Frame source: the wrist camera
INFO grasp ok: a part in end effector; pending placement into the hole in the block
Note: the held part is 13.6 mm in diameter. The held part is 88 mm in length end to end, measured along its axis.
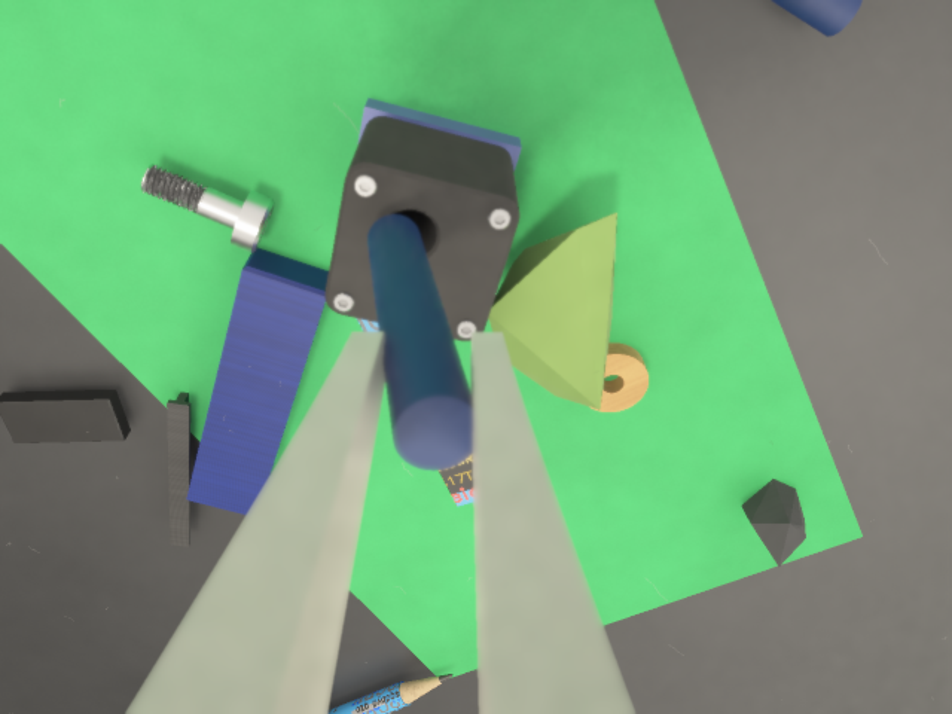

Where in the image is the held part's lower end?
[393, 240]
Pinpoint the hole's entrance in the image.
[410, 235]
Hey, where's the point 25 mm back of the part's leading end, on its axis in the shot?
[402, 277]
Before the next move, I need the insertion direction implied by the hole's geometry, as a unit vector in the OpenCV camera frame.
[-0.01, -0.55, 0.83]
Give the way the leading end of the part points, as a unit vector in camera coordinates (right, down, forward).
[-0.17, -0.47, 0.86]
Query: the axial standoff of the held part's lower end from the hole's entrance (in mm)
7.5
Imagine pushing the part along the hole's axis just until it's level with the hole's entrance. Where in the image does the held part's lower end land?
[396, 228]
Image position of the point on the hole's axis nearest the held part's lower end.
[408, 247]
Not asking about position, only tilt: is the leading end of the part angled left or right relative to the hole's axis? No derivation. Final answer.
left
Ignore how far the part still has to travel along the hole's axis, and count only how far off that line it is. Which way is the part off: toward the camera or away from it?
Toward the camera, 1.3 mm.
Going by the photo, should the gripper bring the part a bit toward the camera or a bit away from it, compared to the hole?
A bit away from the camera, 1.3 mm.
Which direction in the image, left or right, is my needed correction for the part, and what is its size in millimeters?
Right, 4.0 mm
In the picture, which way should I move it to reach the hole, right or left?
right
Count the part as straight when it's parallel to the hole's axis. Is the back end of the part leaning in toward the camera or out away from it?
toward
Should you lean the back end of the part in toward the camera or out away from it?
away
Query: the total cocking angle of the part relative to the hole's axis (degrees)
11
